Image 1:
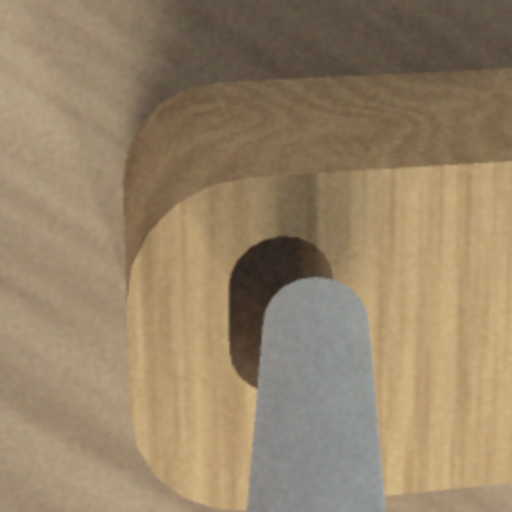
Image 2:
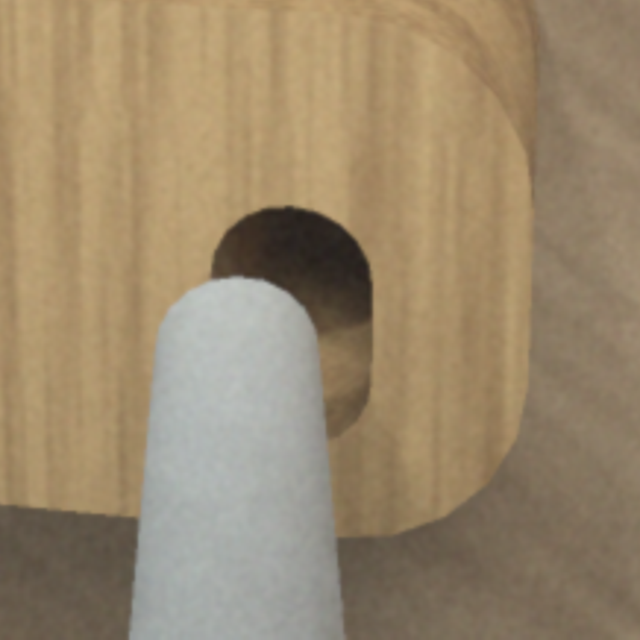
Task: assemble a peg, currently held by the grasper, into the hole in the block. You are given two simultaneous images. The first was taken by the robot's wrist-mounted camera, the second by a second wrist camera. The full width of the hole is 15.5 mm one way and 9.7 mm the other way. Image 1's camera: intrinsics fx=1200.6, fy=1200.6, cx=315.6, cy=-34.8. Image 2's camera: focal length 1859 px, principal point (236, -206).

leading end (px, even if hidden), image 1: (316, 354)
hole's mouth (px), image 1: (281, 315)
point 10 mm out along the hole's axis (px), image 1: (298, 370)
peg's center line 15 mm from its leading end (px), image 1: (316, 458)
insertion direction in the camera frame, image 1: [-0.17, -0.18, 0.97]
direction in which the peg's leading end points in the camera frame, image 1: [0.00, -0.19, 0.98]
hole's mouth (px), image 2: (290, 327)
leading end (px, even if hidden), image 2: (236, 396)
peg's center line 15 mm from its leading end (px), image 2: (236, 557)
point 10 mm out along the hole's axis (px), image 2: (264, 415)
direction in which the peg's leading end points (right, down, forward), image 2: [0.00, -0.19, 0.98]
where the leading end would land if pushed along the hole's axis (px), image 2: (259, 328)
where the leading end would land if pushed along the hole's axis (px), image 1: (301, 311)
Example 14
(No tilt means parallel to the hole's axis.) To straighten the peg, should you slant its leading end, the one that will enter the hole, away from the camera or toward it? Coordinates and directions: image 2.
toward
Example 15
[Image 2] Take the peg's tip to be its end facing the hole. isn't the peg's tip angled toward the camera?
no
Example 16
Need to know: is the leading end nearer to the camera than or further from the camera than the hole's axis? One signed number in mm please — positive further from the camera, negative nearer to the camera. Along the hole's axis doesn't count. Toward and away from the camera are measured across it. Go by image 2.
+1
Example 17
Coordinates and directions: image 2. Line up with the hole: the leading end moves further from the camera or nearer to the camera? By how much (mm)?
1 mm nearer
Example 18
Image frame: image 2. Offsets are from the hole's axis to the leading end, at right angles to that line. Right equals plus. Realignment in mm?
2 mm
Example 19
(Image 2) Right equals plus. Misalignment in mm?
-2 mm
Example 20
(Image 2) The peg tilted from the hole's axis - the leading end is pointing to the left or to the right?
left
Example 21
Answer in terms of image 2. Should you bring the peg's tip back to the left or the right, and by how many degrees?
The right, 9°
